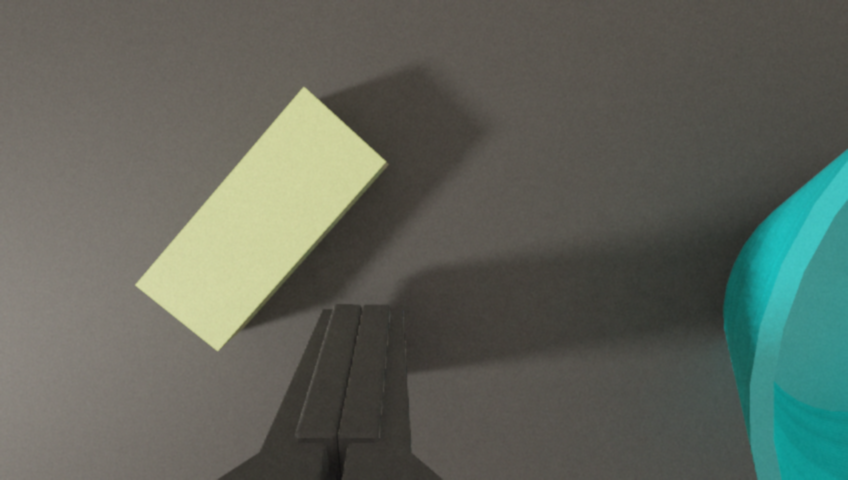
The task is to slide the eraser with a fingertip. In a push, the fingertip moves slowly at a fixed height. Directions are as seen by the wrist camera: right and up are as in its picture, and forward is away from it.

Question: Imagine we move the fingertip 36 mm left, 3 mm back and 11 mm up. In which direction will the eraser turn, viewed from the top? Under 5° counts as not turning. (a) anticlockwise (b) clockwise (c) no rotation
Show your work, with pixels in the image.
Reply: The push goes from (364, 345) to (191, 296).
In the image, it goes mostly left.
The center of mass is at (268, 221).
The push's line passes below the center of mass.
Pushing left, below the center of mass, turns it clockwise.
Answer: b

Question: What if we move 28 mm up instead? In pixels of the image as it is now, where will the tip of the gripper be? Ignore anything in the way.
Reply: (364, 217)
